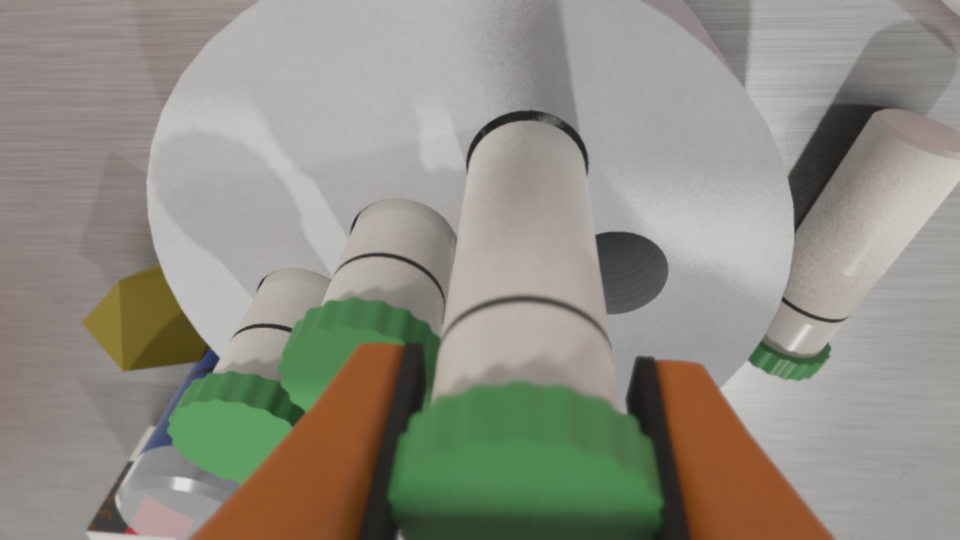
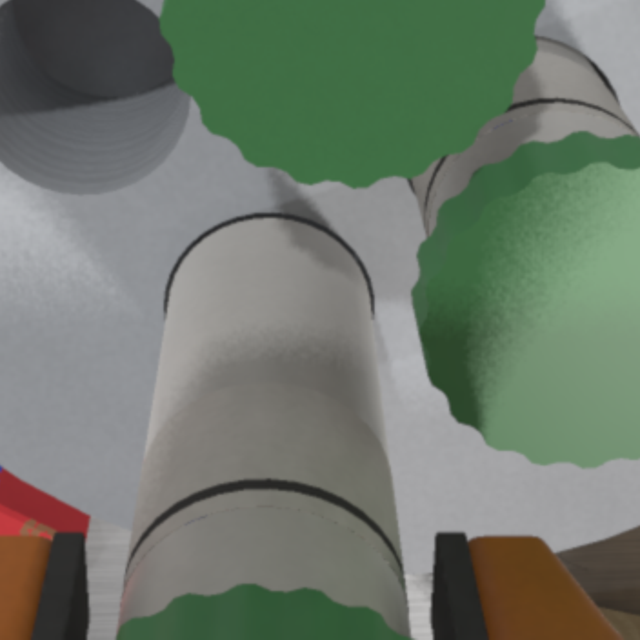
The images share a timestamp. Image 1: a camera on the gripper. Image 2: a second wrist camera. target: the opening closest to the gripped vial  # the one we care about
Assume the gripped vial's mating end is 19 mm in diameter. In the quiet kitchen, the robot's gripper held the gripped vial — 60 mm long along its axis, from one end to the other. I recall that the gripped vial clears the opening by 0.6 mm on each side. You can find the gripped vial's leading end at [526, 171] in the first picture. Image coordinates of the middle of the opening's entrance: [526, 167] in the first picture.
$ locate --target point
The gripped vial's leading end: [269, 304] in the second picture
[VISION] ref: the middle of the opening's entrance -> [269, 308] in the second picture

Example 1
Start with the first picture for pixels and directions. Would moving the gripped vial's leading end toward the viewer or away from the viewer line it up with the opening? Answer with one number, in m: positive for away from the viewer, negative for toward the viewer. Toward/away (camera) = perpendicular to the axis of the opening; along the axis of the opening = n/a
-0.001
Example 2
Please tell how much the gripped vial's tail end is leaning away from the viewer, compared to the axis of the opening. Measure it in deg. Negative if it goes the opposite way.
0
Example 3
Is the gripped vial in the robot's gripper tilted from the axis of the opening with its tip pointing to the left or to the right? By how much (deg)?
Left, 1°
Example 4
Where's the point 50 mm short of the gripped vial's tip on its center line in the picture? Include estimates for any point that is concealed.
[524, 423]
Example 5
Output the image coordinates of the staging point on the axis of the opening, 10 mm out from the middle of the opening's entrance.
[525, 200]
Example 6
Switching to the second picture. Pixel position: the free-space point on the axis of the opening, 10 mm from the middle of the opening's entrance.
[269, 362]
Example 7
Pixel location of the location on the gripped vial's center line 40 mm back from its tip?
[264, 581]
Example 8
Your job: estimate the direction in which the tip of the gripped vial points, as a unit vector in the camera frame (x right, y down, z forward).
[0.01, -0.41, 0.91]
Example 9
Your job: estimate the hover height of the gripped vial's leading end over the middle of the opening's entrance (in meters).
0.000 m
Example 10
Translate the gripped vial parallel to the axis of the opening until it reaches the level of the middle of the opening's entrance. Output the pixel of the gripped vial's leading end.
[269, 303]
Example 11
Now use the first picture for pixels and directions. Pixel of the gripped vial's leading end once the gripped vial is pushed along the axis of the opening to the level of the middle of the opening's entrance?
[526, 170]
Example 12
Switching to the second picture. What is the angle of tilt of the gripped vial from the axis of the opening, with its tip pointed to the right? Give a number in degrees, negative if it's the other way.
+1
